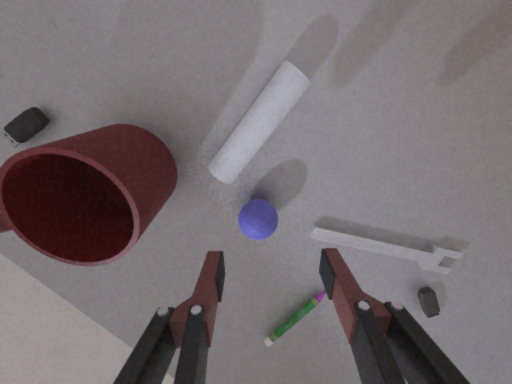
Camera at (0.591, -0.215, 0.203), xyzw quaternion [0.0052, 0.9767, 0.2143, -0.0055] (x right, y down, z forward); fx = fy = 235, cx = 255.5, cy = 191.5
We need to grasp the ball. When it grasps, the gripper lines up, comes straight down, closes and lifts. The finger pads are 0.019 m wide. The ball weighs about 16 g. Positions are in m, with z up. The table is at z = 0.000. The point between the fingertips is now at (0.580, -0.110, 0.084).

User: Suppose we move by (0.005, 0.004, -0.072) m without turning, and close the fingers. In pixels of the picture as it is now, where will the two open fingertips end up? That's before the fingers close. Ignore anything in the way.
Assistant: (227, 212) and (294, 211)

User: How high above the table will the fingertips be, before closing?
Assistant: 0.012 m

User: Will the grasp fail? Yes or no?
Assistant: No

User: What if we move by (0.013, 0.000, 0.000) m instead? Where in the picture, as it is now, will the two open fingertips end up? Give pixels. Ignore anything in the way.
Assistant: (203, 262) and (299, 260)
